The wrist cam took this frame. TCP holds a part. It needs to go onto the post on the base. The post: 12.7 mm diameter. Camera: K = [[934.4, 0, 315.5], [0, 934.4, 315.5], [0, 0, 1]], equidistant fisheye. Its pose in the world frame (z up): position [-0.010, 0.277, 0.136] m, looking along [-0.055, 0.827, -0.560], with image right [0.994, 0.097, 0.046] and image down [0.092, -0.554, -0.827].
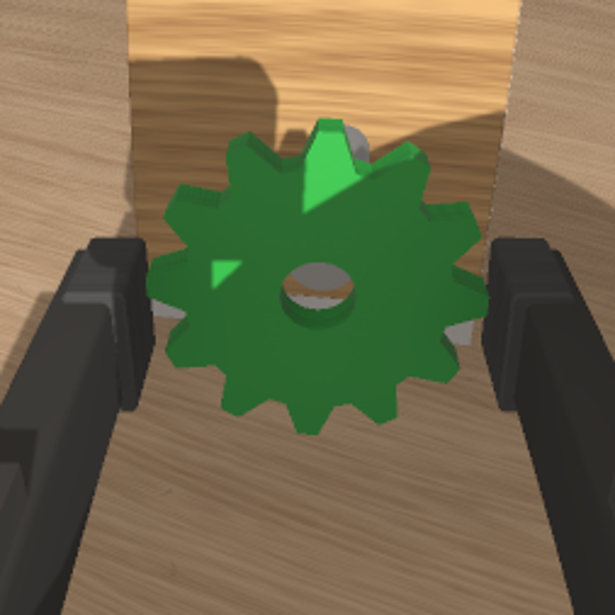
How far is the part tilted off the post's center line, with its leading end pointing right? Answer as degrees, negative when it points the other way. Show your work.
Leading end at (318, 277)
10 mm back along its center line: (318, 305)
If it were straight, that would be at (312, 308)
The difference has a component of 5.0 px right
At about 6.04 px/mm, that's 5.0 / 6.04 = 0.8 mm
Its rear end leans asin(0.8 / 10) = 5° that way, so its leading end points left
Answer: -5

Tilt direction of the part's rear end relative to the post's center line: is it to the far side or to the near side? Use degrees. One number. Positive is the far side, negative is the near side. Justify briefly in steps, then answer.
If it were straight, the part would be seen about 32° from end-on
It's seen about 28° from end-on
Its rear end leans 32 - 28 = 4° to the near side, so its leading end points to the far side
Answer: -4

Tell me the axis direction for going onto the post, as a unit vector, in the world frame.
[0.00, 1.00, 0.00]

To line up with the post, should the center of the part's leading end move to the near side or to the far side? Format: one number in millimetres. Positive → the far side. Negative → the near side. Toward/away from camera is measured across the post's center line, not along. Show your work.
Leading end at (318, 277), post at (321, 260)
Gap along the axis ≈ 3.5 mm
Pushed straight on, it lands at (320, 267)
Its miss has a component of 6.7 px to the far side
Scale that way ≈ 4.83 px/mm
Offset = 6.7 / 4.83 = 1.4 mm
Answer: -1.4

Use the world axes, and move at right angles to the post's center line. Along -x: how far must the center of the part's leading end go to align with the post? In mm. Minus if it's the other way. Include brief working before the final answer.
Move right ≈ 0.0 mm, along [0.99, 0.00, -0.11]
Move to the far side ≈ -1.4 mm, along [-0.11, 0.00, -0.99]
x: 0.0 × 0.99 + -1.4 × -0.11 = 0.2 mm
Answer: -0.2

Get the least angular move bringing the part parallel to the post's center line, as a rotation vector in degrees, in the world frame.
[4, 0, -5]

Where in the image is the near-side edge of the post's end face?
(326, 229)

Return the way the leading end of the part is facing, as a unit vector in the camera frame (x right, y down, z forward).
[0.00, -0.50, 0.87]

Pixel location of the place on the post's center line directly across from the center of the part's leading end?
(319, 270)
